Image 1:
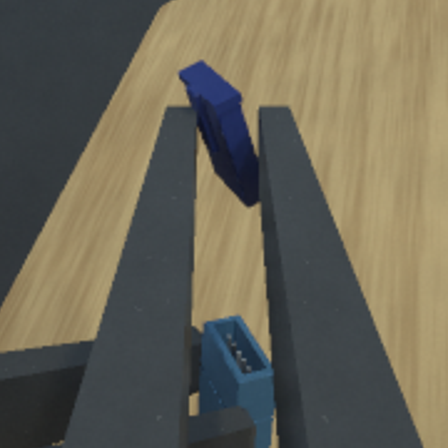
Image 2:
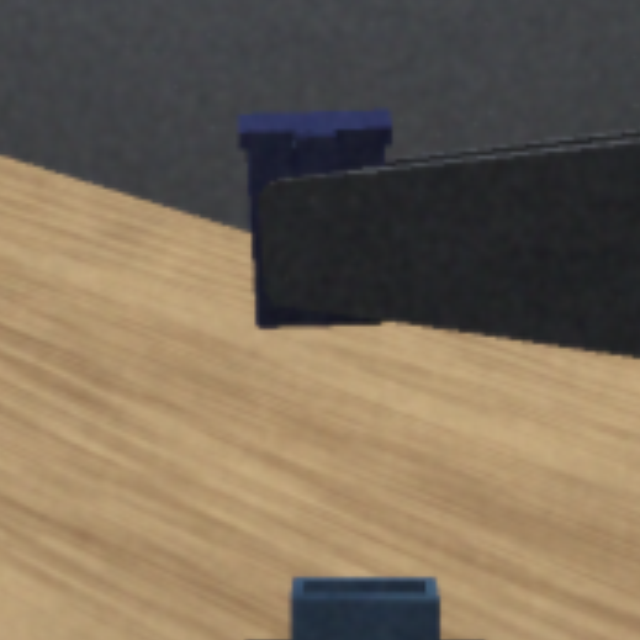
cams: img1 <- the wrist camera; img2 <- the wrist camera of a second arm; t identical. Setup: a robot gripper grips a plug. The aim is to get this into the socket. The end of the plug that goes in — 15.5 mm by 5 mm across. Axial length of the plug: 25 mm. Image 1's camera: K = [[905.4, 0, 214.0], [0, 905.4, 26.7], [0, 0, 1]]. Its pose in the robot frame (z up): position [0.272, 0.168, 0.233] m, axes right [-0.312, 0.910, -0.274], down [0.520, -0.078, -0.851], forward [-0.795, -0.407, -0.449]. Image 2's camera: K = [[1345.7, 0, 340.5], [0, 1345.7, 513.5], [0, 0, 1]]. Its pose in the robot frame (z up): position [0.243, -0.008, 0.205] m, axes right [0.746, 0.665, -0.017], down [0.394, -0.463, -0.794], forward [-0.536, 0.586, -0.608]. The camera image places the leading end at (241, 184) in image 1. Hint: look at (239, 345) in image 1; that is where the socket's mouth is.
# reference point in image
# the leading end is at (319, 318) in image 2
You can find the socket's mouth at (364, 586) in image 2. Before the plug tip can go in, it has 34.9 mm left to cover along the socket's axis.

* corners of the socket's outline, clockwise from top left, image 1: (213, 324), (235, 319), (267, 368), (243, 374)
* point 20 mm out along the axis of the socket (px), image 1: (246, 264)
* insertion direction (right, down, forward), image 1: [-0.06, 0.93, 0.36]
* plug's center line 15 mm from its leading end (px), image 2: (316, 203)
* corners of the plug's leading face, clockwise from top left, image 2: (256, 310), (381, 306), (384, 325), (256, 330)
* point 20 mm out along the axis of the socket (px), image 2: (365, 437)
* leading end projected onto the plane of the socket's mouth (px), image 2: (320, 585)
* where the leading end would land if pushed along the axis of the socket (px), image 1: (230, 328)
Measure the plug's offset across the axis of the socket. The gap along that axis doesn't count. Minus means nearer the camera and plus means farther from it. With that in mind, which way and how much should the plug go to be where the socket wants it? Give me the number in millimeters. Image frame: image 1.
-5.3 mm
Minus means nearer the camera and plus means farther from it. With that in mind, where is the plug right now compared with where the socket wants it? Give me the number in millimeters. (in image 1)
+5.3 mm
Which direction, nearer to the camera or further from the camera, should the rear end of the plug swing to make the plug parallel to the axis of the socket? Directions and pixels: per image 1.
further
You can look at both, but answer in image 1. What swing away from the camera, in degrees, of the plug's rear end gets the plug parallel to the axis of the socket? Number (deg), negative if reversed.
9
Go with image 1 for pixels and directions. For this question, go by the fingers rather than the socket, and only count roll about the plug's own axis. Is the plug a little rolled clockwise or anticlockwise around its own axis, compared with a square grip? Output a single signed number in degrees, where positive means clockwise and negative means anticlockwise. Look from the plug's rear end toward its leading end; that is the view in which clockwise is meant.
-26
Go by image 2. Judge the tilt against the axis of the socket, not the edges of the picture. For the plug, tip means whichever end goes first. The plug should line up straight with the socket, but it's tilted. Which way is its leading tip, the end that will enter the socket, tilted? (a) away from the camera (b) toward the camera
a
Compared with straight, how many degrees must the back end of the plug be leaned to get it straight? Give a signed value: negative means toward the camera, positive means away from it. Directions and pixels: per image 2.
+20°
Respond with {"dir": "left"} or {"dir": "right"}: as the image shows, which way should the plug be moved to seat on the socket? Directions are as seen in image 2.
{"dir": "right"}
